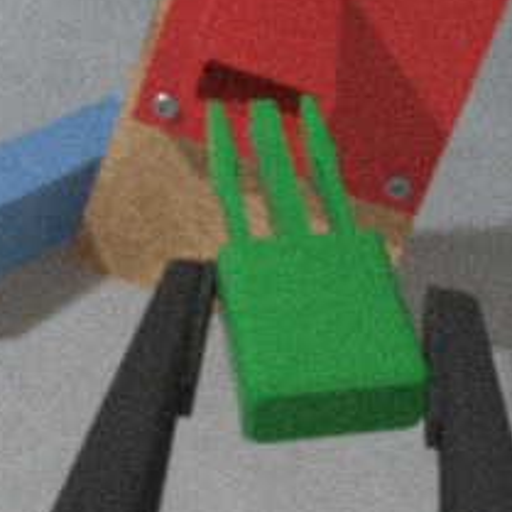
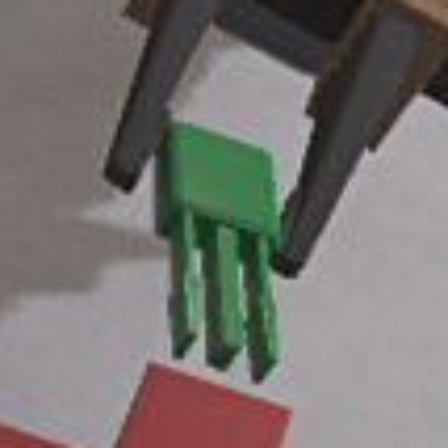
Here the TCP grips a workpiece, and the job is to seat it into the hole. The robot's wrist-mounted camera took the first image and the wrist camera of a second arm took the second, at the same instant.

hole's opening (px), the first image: (255, 97)
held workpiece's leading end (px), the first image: (259, 116)
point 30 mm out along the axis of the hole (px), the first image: (234, 202)
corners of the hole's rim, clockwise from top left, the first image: (206, 57), (319, 96), (303, 137), (191, 98)
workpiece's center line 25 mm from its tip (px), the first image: (293, 241)
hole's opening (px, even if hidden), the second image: (214, 408)
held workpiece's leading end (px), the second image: (225, 359)
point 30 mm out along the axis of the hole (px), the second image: (266, 267)
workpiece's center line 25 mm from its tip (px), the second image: (218, 249)
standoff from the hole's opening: 8 mm
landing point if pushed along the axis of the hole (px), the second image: (210, 400)
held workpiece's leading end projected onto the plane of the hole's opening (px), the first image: (264, 91)
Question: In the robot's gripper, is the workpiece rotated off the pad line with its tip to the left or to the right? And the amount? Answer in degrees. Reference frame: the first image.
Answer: 16° left
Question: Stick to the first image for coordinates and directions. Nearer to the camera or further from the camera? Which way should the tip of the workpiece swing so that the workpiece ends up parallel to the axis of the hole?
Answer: further
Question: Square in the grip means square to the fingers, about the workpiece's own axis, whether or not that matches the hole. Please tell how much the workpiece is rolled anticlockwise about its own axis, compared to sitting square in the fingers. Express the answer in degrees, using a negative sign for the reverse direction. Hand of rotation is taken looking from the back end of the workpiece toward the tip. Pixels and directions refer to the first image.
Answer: -1
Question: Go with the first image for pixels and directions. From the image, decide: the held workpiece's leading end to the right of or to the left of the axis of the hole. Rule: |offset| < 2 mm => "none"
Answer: none
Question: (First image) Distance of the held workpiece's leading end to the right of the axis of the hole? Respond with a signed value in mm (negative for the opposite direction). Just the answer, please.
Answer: 1
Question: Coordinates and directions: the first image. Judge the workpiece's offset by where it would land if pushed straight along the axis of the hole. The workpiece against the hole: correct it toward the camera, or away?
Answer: away
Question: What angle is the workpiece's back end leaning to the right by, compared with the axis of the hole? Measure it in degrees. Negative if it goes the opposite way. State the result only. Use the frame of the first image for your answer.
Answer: 16
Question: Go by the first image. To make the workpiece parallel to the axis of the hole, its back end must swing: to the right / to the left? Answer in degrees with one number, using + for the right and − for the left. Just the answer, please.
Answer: -16
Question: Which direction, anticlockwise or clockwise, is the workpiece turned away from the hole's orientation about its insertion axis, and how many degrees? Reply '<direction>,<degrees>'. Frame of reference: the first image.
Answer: anticlockwise,16
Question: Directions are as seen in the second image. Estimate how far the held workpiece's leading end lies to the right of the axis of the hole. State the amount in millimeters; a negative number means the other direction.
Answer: -1
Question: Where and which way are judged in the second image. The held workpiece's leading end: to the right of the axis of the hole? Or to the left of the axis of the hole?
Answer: left
